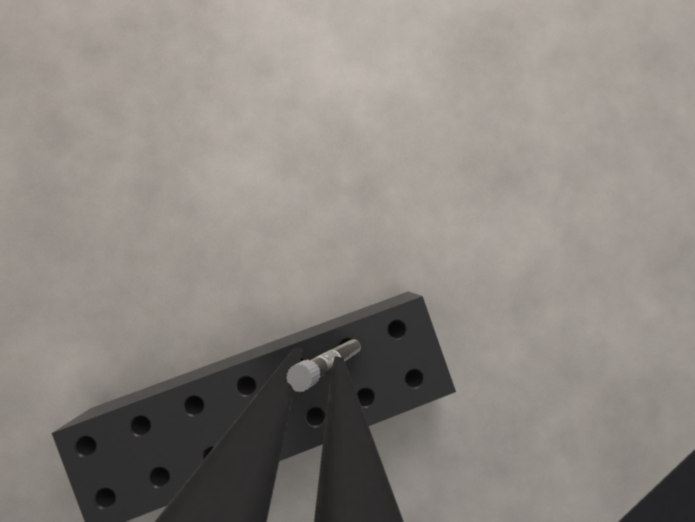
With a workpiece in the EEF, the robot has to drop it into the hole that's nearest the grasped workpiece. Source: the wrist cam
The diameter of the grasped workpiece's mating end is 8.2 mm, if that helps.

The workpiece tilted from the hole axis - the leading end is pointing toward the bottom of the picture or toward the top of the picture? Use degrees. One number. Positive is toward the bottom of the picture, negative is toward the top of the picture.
3

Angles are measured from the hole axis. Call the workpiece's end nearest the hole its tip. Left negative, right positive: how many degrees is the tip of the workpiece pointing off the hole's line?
21°

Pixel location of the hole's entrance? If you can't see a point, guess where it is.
(347, 348)

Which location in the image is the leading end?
(354, 346)

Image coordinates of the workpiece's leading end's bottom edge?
(354, 352)

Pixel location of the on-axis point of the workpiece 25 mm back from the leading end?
(341, 353)

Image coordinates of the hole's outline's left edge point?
(338, 348)

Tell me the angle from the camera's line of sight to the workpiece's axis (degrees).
17°

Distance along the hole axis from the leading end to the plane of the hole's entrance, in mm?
Hard to tell from nearly end-on: about 0 to 20 mm. A side view would settle it.

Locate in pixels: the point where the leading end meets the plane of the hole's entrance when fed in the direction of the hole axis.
(354, 345)
